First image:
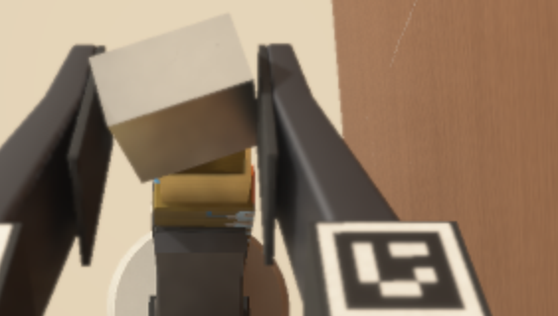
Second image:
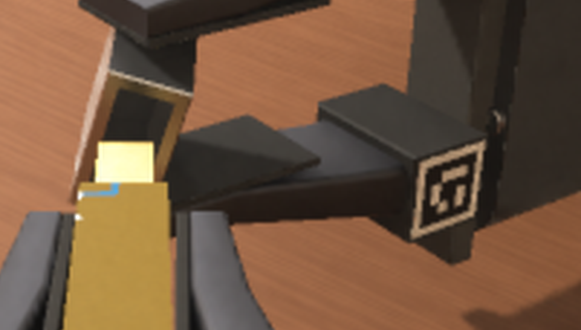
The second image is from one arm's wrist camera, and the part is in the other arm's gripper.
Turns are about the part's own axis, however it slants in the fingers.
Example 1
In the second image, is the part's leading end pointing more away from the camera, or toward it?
toward
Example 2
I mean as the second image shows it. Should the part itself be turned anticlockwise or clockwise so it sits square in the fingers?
anticlockwise
